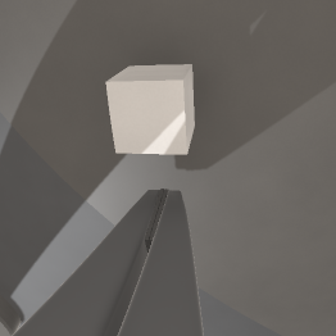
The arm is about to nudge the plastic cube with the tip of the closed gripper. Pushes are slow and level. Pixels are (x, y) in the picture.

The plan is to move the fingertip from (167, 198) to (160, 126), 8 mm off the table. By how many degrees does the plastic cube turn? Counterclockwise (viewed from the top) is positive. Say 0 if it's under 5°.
0
